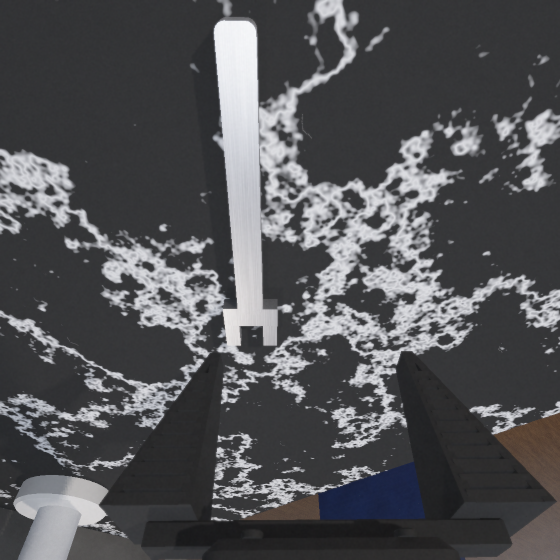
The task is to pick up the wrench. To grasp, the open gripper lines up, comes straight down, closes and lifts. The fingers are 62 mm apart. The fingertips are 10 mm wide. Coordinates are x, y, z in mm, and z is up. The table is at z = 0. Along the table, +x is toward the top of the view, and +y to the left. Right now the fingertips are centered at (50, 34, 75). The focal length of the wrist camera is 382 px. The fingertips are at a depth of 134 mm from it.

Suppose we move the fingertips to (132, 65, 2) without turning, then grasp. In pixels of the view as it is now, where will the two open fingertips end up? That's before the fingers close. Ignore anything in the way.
(134, 49) and (311, 47)

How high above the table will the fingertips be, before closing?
2 mm

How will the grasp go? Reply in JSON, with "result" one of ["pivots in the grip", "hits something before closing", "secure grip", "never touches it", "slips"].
{"result": "secure grip"}
